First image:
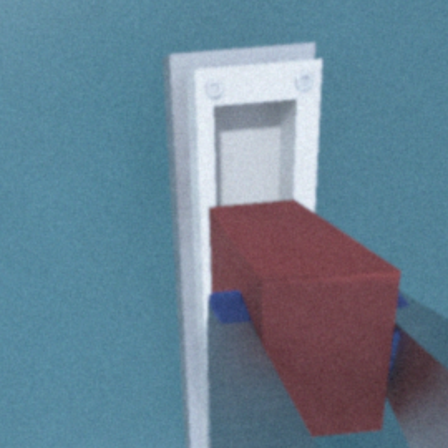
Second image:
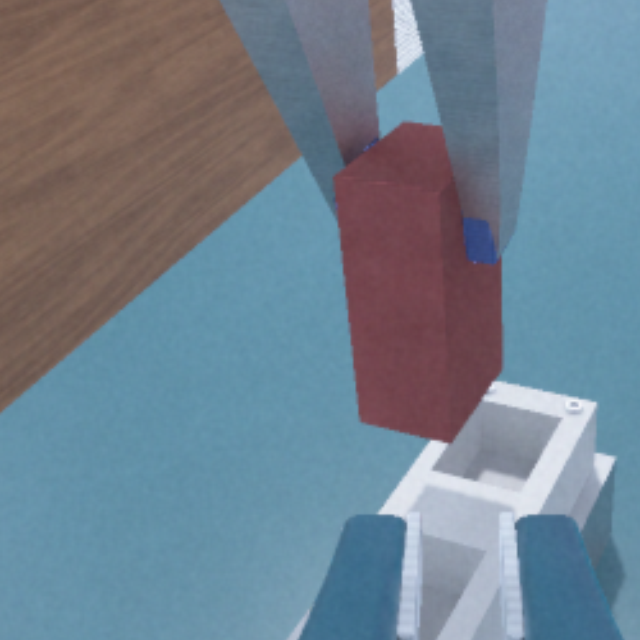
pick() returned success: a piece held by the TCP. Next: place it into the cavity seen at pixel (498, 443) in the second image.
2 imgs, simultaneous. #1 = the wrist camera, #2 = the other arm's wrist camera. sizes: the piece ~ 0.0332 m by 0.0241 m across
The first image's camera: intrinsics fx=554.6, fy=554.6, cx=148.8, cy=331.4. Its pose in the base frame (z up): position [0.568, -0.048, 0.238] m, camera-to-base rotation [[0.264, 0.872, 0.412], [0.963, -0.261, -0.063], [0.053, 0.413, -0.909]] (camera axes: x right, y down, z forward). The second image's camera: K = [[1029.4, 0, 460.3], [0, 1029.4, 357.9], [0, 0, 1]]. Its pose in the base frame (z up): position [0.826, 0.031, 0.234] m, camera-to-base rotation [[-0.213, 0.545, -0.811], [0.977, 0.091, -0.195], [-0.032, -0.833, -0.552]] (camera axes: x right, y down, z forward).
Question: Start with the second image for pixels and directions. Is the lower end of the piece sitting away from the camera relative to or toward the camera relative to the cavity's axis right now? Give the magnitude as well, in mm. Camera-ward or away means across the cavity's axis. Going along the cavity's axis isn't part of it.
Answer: 18.0 mm toward
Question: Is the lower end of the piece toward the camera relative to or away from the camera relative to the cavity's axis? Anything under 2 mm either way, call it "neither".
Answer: toward
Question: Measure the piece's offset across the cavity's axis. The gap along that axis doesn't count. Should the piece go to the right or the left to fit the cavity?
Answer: It should go to the right.
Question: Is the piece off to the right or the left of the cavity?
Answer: It's off to the left.
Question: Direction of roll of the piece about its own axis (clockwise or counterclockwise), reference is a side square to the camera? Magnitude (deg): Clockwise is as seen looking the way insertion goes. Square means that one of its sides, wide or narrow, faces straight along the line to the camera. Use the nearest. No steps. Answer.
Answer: 26° clockwise
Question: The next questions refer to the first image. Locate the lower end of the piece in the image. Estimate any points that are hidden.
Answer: (251, 260)
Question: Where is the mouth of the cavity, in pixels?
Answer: (255, 161)
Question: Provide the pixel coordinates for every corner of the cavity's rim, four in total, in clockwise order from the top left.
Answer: (213, 105), (297, 98), (293, 212), (216, 218)
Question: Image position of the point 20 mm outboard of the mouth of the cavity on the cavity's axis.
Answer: (270, 170)
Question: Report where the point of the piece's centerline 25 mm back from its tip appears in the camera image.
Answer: (273, 289)
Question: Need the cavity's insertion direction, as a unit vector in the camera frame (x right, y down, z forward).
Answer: [-0.05, -0.41, 0.91]
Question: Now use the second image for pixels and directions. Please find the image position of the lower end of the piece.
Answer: (433, 396)
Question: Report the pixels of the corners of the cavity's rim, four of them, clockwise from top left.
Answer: (479, 399), (562, 417), (520, 492), (430, 470)
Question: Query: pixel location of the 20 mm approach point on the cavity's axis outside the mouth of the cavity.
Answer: (497, 384)
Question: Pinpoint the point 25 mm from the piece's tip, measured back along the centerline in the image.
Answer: (428, 310)
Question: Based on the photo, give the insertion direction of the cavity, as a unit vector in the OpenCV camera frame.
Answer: [0.03, 0.83, 0.55]
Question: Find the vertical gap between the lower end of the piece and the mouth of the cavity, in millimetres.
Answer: 29.7
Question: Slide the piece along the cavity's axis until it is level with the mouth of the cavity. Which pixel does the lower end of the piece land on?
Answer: (438, 487)
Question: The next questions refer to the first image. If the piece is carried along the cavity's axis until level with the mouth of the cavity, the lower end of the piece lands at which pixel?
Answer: (231, 234)
